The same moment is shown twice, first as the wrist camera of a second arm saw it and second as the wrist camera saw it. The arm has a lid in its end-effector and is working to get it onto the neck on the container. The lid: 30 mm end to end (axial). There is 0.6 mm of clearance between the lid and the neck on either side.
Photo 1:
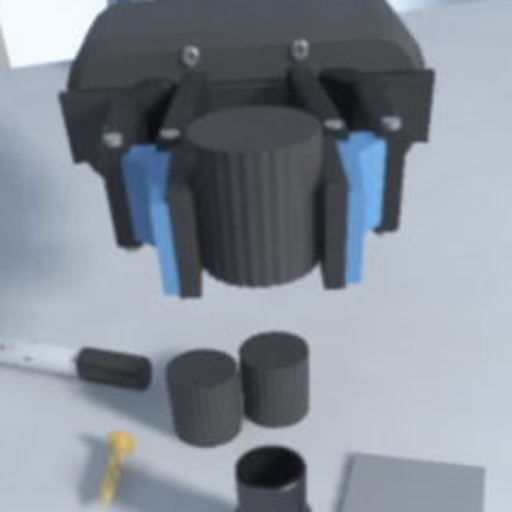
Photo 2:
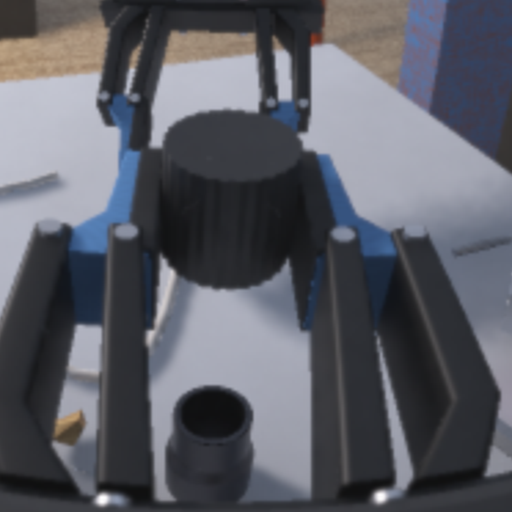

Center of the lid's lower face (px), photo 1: (260, 259)
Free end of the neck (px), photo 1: (270, 466)
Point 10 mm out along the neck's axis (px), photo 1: (269, 442)
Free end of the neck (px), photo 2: (213, 413)
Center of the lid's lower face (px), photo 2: (225, 247)
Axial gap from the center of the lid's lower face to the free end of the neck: 0.071 m
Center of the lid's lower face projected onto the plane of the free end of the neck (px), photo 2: (213, 412)
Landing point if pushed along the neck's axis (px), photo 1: (270, 467)

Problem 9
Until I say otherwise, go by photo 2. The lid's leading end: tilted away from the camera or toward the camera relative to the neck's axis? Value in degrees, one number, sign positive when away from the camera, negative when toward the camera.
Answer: 0

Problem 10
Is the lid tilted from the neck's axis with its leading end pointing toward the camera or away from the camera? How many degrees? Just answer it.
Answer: 0°
